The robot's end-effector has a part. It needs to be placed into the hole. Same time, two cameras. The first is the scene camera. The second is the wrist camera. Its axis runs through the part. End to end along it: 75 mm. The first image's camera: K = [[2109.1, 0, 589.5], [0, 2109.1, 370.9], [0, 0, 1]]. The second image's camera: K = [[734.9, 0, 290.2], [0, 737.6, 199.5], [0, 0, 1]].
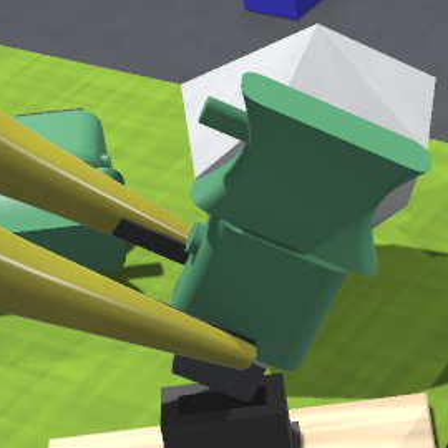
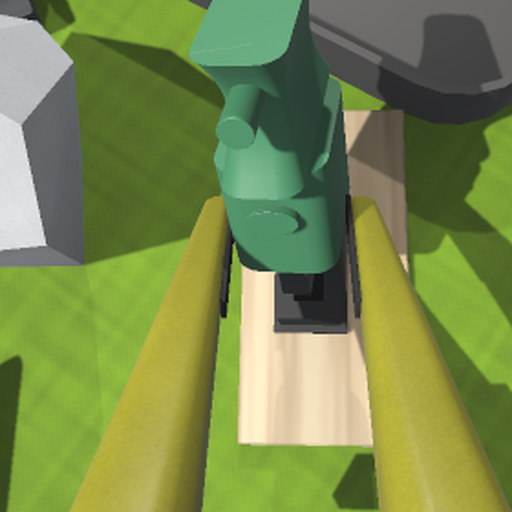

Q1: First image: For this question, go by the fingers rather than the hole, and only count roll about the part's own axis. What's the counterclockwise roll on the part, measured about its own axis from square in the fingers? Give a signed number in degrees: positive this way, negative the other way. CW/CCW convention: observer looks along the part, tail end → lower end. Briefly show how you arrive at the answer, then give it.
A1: Across its lower end, its midline runs from [173, 366] to [248, 395]
Square in the fingers, that would run from [172, 369] to [248, 391]
So it's rolled about 9° clockwise
So: -9
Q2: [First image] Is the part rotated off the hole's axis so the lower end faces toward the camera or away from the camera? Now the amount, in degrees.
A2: Toward, 2 deg
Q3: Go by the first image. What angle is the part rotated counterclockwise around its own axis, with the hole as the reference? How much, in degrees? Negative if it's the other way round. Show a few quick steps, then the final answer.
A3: Across its lower end, its midline runs from [173, 366] to [248, 395]
Matched to the hole, that would run from [172, 368] to [248, 393]
So it's rolled about 6° clockwise
So: -6
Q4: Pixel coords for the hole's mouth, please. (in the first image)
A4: [222, 400]
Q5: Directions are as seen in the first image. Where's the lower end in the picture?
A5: [210, 380]
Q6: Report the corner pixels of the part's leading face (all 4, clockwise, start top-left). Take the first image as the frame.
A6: [174, 359], [249, 388], [247, 402], [171, 373]
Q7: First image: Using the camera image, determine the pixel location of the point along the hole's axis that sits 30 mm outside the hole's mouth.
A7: [204, 300]
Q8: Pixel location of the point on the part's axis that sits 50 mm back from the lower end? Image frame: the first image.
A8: [293, 212]
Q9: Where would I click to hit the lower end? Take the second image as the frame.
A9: [303, 263]
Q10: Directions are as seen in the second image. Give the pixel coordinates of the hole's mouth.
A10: [308, 260]
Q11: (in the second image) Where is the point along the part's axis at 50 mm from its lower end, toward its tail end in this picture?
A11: [277, 103]
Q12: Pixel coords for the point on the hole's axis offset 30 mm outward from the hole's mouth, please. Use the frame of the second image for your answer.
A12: [303, 234]
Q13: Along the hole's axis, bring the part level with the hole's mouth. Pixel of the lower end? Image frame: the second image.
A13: [304, 267]
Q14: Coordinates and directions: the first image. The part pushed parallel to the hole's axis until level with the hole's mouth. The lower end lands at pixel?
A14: [214, 398]
